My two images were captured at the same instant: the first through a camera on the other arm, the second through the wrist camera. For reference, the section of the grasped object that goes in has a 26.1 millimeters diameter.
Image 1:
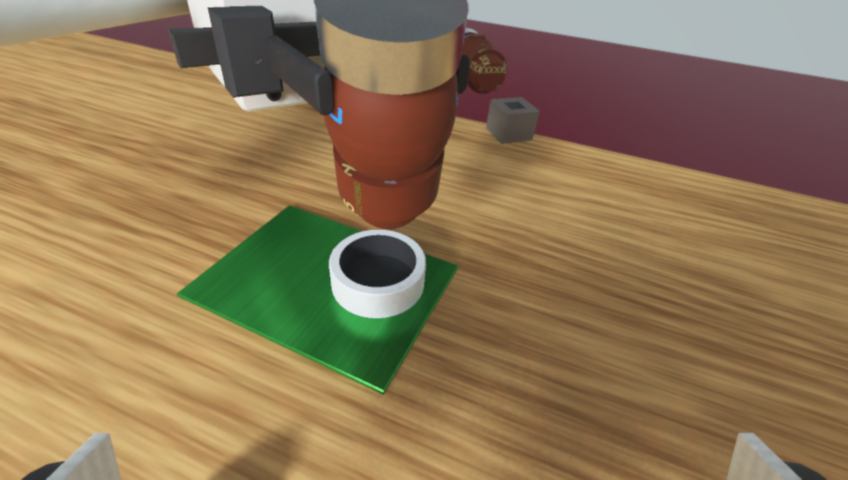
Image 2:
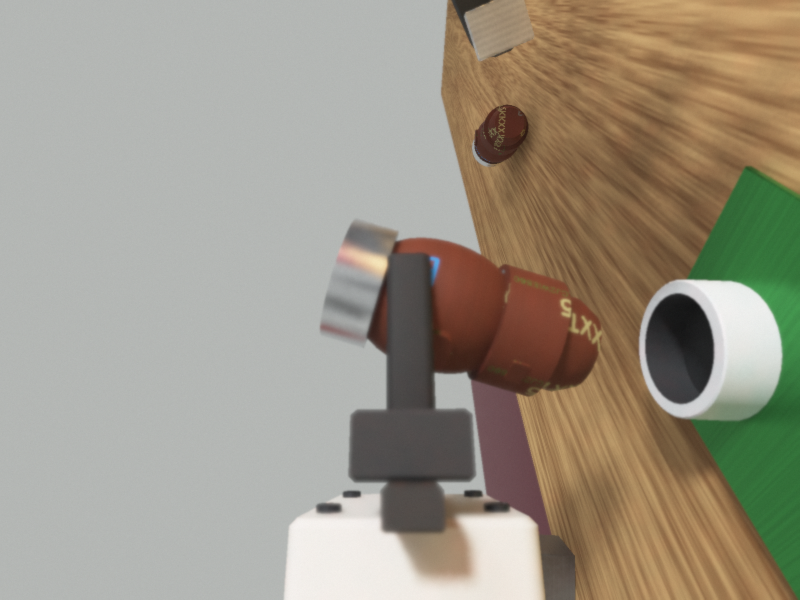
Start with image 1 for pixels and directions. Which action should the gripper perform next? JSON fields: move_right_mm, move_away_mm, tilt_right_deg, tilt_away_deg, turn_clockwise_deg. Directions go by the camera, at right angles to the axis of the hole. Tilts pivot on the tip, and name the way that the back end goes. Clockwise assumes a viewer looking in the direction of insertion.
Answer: {"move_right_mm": -3.6, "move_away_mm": -2.4, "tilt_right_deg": 0, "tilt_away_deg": 15, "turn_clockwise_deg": 0}
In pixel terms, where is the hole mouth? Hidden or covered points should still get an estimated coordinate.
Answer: (378, 259)
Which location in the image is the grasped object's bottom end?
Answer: (388, 204)
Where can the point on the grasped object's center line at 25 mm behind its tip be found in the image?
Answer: (389, 150)
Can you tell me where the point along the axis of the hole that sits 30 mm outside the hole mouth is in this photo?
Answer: (377, 191)
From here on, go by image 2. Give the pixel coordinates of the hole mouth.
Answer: (675, 347)
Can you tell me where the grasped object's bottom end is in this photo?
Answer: (579, 349)
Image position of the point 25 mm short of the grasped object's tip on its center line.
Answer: (491, 323)
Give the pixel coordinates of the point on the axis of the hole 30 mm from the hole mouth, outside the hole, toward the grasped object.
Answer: (559, 343)
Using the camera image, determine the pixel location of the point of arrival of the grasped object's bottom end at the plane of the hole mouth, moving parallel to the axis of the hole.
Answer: (666, 353)
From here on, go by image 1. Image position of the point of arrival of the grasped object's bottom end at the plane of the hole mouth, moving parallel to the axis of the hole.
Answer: (387, 254)
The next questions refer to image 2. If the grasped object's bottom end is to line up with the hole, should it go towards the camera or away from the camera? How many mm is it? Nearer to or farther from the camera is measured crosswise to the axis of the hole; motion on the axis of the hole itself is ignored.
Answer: 4 mm towards
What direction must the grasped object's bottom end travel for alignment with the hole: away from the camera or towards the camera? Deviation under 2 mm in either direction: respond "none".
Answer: Towards
